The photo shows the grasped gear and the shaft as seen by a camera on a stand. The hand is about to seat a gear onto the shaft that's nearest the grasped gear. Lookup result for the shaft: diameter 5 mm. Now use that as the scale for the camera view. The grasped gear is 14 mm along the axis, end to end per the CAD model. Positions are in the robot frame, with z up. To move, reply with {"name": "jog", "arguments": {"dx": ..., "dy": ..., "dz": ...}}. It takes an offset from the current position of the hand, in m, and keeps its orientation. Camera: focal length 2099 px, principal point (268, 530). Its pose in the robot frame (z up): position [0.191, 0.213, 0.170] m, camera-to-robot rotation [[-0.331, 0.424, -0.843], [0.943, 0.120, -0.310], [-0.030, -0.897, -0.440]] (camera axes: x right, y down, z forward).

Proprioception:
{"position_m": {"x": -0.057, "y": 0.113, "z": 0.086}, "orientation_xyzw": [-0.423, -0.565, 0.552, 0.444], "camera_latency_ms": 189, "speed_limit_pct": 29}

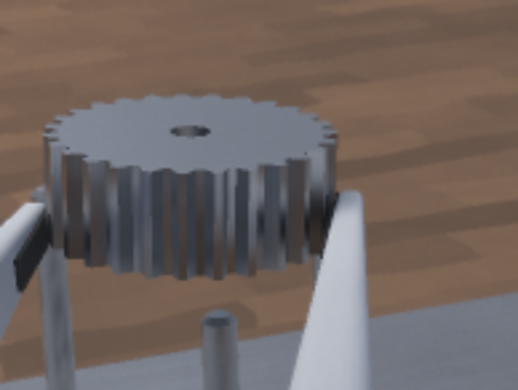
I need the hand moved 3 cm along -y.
{"name": "jog", "arguments": {"dx": 0.000, "dy": -0.030, "dz": 0.000}}

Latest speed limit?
29%

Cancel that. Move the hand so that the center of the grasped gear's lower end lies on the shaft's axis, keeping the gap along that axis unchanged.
{"name": "jog", "arguments": {"dx": -0.004, "dy": 0.002, "dz": 0.000}}
